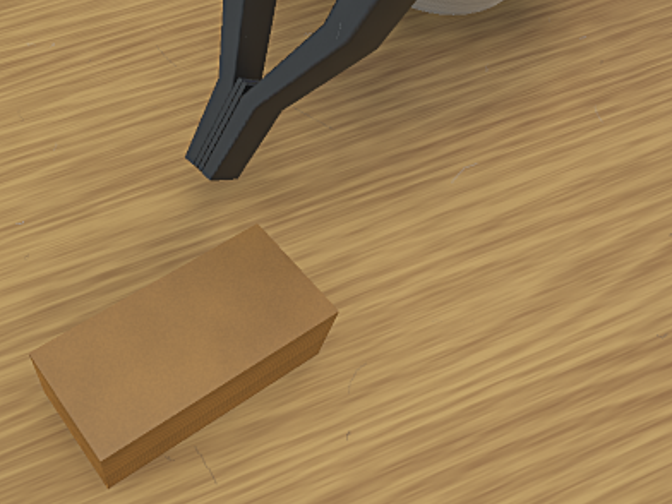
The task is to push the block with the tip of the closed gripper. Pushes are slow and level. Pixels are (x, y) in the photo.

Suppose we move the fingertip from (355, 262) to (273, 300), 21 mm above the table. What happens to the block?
It slides along with almost no turn.

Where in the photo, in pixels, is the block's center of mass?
(184, 353)

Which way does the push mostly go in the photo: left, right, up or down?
left
